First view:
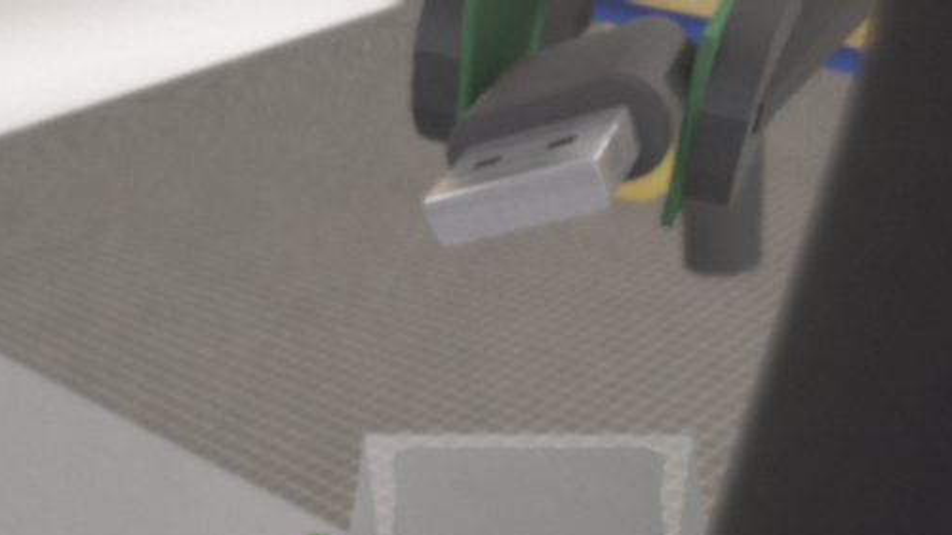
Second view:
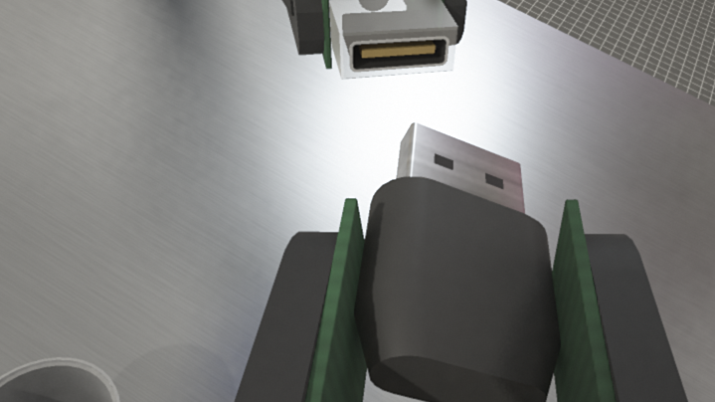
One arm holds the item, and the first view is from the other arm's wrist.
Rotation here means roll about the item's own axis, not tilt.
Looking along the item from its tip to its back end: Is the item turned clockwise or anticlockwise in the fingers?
anticlockwise
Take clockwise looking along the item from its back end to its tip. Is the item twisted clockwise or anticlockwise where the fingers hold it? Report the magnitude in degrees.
clockwise, 28°
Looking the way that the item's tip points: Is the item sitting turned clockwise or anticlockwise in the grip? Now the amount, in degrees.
clockwise, 28°
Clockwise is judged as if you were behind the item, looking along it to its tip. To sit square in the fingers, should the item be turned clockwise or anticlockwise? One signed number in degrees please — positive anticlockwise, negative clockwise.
28
